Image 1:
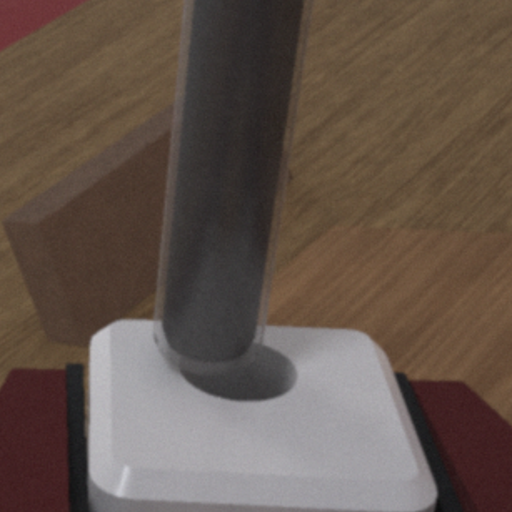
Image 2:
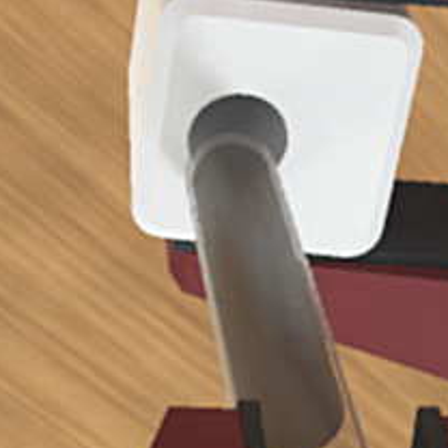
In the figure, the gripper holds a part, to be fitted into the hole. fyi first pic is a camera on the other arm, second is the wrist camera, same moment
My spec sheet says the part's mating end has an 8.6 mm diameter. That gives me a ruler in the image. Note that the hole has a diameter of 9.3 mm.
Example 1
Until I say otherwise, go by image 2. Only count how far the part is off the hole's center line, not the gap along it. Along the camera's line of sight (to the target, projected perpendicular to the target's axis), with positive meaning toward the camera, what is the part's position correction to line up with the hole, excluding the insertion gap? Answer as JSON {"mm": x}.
{"mm": 2}
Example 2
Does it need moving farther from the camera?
No.
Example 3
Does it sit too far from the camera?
Yes.
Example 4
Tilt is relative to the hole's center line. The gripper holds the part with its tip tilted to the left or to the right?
The tip is tilted to the left.
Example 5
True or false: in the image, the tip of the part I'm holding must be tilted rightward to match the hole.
True
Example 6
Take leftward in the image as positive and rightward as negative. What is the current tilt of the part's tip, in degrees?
3°
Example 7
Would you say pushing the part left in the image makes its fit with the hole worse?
Yes
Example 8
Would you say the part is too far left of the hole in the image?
Yes
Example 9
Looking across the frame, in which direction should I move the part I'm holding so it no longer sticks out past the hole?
To the right.
